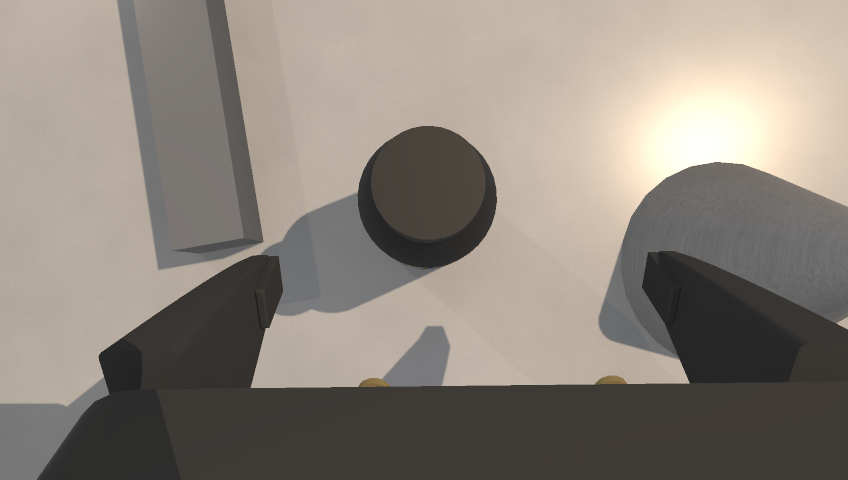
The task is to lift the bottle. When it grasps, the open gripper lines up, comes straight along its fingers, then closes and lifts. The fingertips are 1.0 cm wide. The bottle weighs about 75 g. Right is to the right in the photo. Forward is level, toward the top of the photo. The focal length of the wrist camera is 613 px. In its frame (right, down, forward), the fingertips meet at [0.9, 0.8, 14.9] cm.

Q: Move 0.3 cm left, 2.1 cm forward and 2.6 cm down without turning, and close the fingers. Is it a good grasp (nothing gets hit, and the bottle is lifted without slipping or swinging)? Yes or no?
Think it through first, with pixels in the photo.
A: Open fingertips: [291, 198] and [598, 195]
Their height above the table: 6.9 cm
Way in: clear.
The fingers overlap it by 3.0 cm from their tips.
Width at the pads: 3.8 cm
Once gripped, the pads press on it about 30° from head-on.
Weight: about 75 g
Center of mass: [426, 207]
The pads can hold that.
Answer: Yes

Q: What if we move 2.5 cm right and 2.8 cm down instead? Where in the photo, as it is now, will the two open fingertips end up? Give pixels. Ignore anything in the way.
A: [388, 273] and [694, 270]

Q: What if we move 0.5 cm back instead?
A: [281, 295] and [644, 291]

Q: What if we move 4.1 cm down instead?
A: [311, 273] and [596, 270]

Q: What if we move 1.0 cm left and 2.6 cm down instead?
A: [268, 273] and [576, 270]
